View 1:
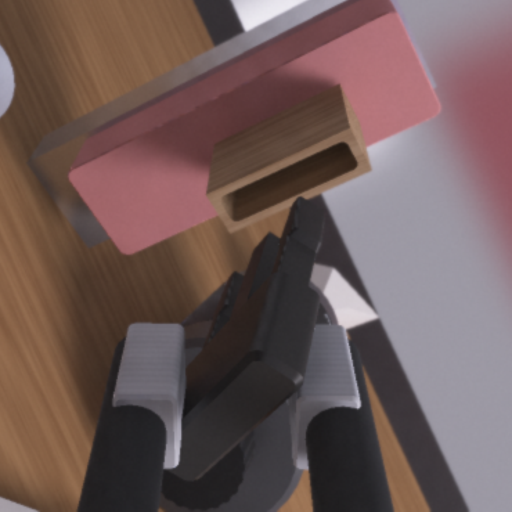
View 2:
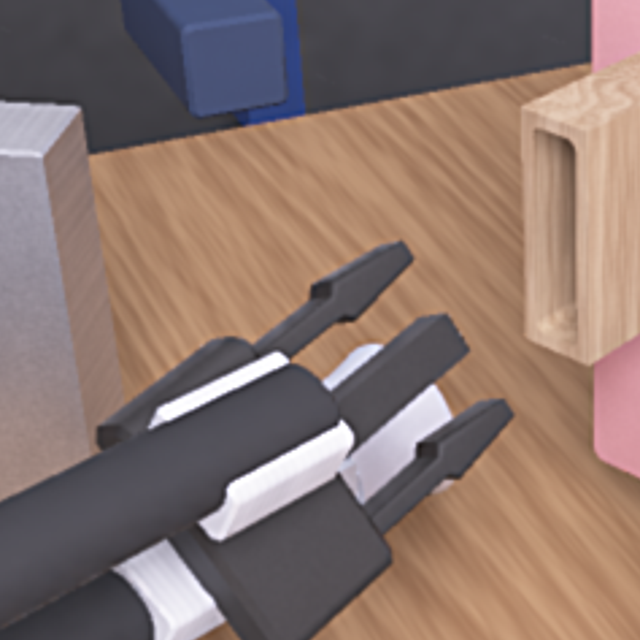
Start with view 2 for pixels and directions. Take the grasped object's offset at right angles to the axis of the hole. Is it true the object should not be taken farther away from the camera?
Yes
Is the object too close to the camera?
No.
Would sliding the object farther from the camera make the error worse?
Yes
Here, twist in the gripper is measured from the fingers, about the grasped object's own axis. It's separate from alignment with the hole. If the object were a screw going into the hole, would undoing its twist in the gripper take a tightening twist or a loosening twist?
It would take a loosening twist of 31 degrees.
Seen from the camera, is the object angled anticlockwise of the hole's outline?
Yes
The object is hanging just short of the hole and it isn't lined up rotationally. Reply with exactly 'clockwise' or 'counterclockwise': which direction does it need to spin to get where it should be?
clockwise
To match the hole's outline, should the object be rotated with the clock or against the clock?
with
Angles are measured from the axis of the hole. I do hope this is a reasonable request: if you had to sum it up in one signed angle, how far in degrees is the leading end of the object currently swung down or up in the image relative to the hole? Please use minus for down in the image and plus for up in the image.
+9°
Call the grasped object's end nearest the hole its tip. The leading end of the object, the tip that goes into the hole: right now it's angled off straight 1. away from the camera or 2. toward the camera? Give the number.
2
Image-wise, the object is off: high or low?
Low
